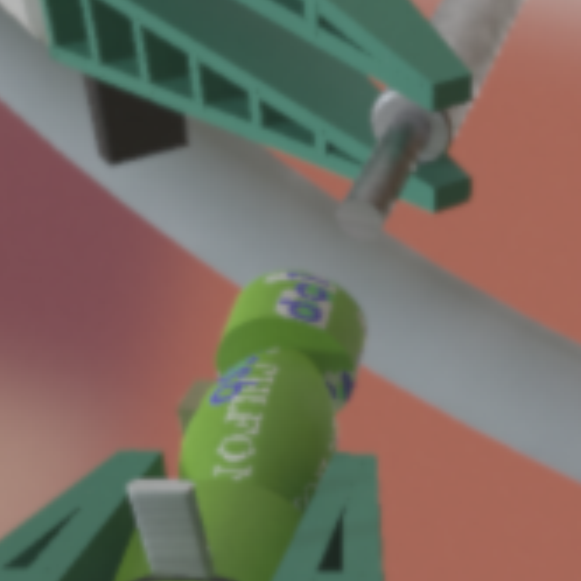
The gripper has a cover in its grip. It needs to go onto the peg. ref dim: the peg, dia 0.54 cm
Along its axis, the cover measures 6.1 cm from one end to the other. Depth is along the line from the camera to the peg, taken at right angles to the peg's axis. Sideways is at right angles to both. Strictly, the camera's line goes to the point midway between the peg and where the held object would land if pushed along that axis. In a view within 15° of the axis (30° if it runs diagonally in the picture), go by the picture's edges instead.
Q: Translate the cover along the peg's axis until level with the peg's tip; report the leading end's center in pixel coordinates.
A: [350, 238]
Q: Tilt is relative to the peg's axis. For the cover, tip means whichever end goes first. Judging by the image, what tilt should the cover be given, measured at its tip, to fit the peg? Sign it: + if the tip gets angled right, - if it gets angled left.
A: 7.0°
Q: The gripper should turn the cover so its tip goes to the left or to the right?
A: So the tip goes to the right.
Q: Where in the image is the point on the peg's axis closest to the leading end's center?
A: [311, 305]
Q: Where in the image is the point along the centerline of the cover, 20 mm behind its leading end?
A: [261, 448]
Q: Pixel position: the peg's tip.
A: [359, 220]
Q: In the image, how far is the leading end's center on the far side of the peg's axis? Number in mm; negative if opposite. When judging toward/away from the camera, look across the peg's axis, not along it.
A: 2.9
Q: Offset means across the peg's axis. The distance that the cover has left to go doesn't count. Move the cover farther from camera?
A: No
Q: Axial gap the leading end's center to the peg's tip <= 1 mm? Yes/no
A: no
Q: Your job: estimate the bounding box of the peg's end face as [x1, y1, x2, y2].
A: [336, 199, 382, 240]
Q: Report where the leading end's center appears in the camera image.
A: [301, 323]
